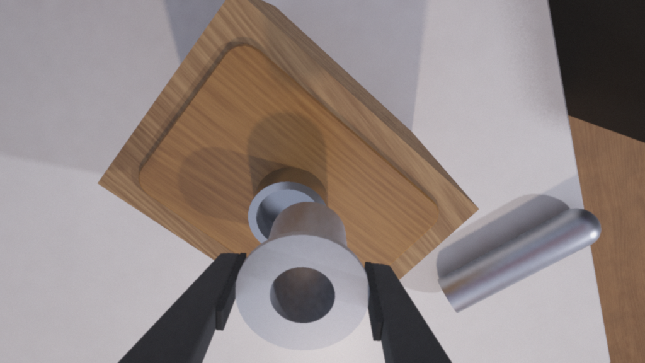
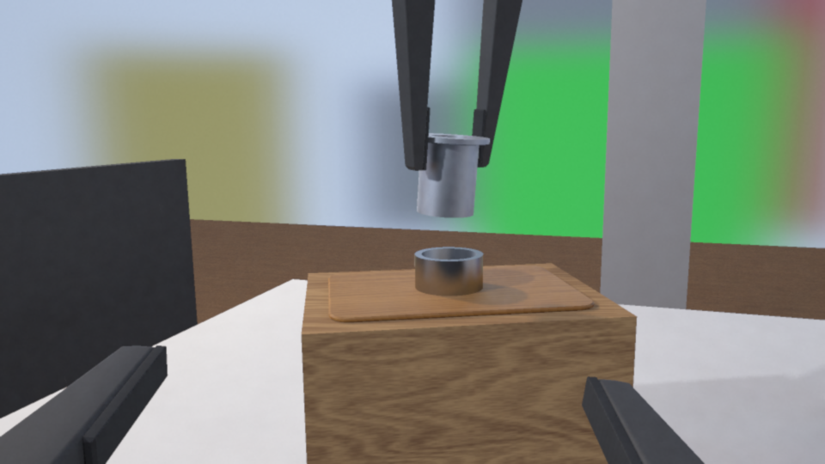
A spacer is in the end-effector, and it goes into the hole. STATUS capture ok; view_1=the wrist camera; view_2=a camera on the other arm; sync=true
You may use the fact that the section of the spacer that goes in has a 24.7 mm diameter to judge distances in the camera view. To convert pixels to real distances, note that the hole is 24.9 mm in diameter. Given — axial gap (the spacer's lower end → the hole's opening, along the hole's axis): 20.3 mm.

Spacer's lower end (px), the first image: (308, 236)
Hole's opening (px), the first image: (288, 219)
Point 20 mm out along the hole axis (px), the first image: (284, 247)
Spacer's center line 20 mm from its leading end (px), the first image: (305, 268)
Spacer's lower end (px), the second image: (445, 212)
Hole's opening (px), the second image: (448, 253)
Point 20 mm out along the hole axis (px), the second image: (448, 210)
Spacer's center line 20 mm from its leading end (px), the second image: (448, 166)
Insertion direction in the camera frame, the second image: [0.01, 0.99, 0.17]
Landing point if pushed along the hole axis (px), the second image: (445, 258)
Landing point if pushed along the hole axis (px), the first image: (309, 208)
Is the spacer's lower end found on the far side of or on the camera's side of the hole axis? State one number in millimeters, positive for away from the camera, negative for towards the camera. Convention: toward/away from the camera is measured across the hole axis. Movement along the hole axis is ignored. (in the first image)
-5.3
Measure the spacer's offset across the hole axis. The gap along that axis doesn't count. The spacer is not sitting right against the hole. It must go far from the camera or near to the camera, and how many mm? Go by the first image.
Far from the camera, by 5.3 mm.
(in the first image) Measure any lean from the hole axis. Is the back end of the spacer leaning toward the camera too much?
Yes
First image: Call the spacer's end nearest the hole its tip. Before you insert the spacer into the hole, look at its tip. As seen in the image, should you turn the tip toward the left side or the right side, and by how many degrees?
The left side, 2 degrees
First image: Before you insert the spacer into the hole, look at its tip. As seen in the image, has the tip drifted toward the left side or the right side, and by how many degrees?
The right side, 2 degrees
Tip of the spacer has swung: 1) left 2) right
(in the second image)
1
